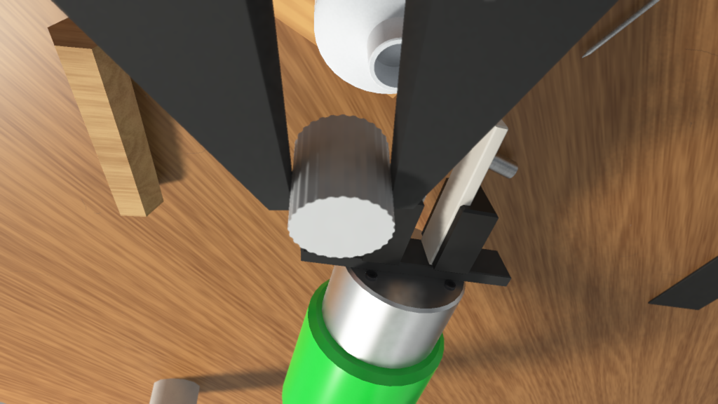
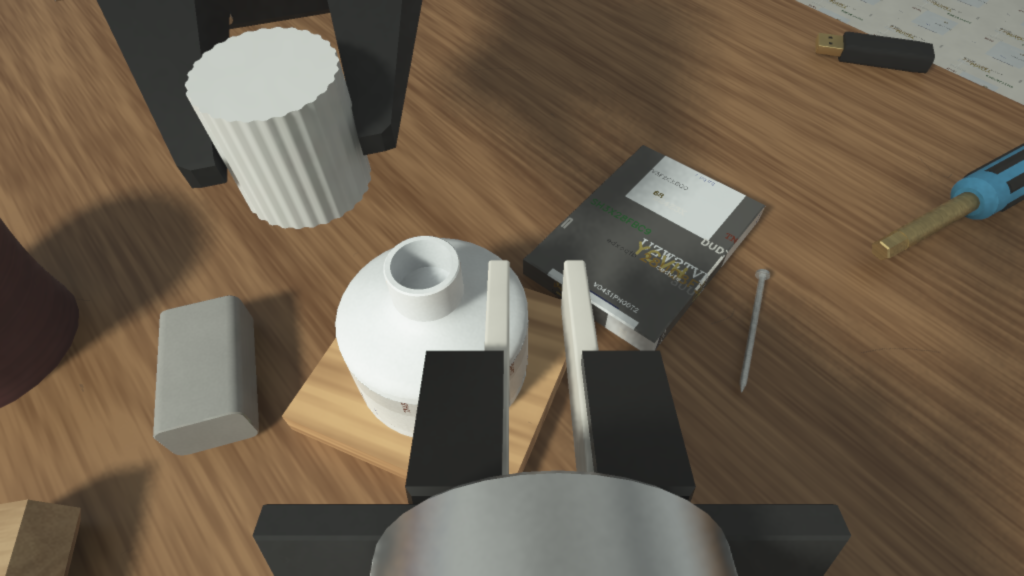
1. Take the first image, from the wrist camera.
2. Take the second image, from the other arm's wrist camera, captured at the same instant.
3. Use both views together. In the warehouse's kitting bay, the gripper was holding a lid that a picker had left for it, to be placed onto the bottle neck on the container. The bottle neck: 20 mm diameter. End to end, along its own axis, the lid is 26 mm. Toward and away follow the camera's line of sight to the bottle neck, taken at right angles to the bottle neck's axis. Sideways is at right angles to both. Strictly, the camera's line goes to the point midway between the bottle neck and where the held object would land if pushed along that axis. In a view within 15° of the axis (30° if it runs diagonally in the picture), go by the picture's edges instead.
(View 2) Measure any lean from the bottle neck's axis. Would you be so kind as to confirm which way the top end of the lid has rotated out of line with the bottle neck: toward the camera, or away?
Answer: Toward

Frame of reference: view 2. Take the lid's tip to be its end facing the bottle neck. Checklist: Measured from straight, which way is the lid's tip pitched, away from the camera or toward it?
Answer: The tip is pitched 2° away from the camera.

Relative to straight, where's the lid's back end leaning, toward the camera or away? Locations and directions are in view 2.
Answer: It's leaning toward the camera.

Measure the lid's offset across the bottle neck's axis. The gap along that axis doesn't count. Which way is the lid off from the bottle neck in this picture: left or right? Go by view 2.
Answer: left
